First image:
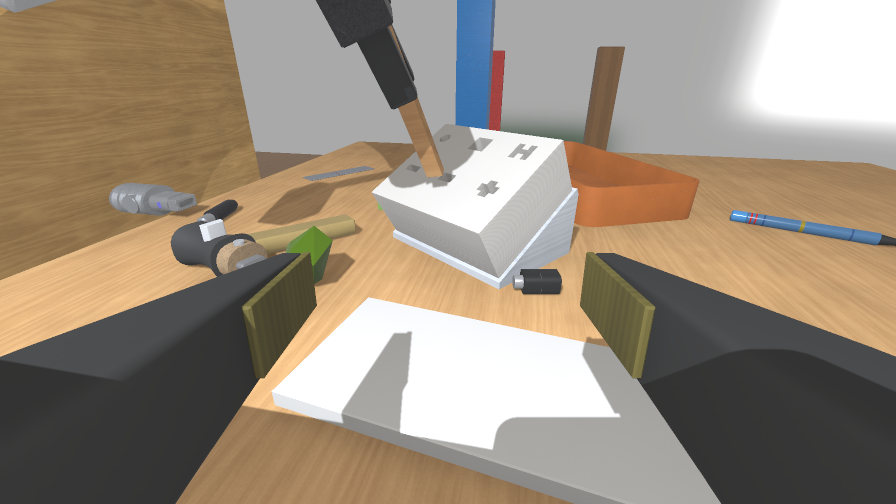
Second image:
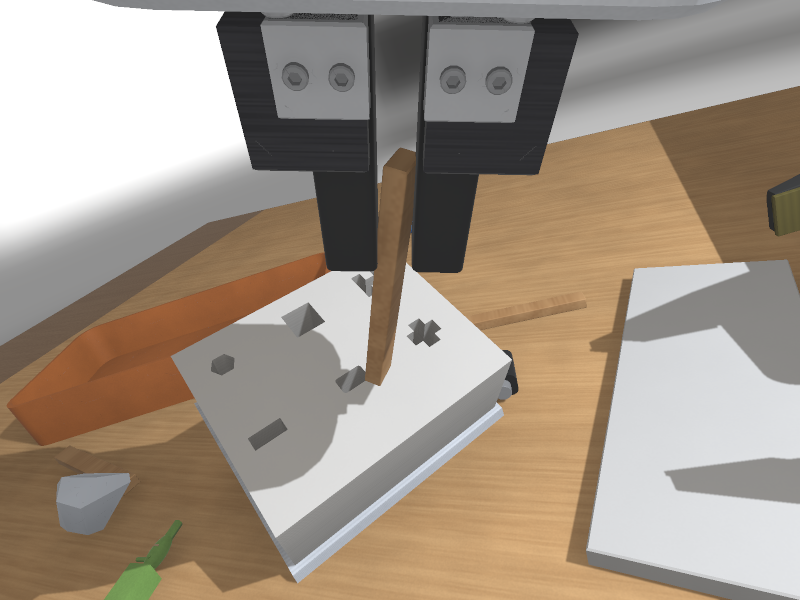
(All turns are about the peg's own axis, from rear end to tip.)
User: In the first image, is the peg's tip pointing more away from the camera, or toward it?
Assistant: away

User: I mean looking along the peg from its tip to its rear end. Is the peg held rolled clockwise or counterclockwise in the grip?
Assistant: counterclockwise
